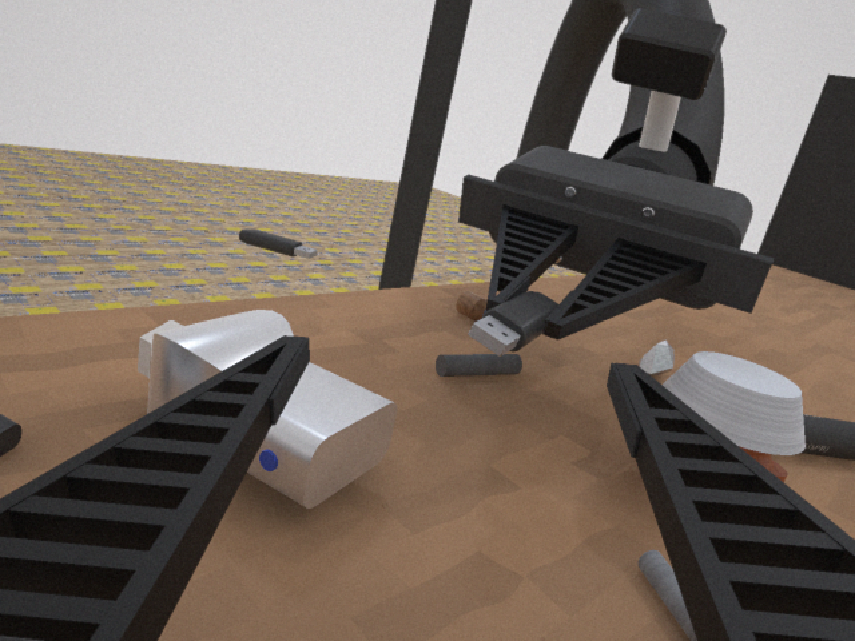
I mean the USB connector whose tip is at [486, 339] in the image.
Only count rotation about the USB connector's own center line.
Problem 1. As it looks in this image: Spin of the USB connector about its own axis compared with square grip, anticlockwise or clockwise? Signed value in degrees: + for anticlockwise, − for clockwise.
-13
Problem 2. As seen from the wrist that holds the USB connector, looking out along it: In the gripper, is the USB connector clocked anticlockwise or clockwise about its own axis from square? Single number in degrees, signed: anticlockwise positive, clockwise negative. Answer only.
+13
